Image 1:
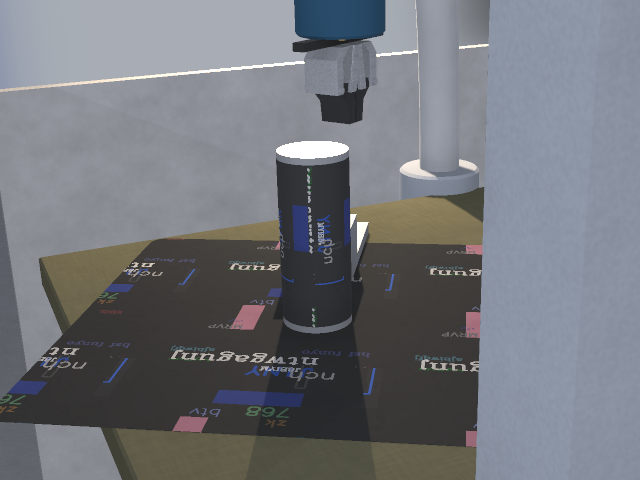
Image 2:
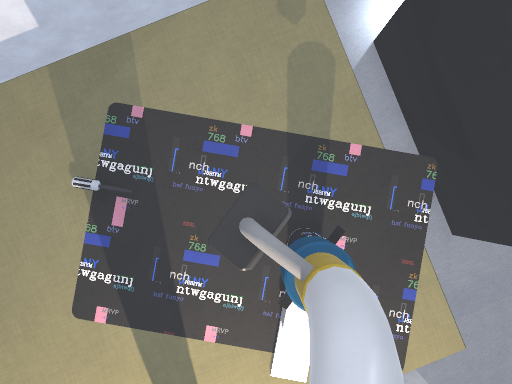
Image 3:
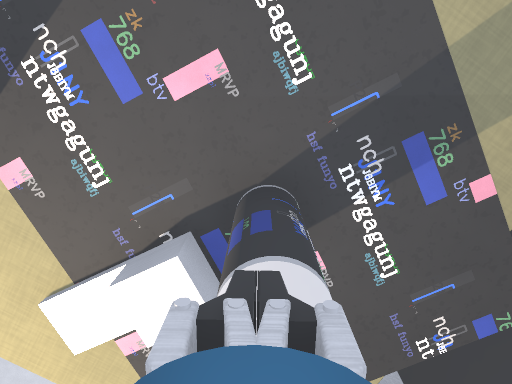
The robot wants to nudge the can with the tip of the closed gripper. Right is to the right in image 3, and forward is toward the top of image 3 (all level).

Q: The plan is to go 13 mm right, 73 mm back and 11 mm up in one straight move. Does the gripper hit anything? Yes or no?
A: No
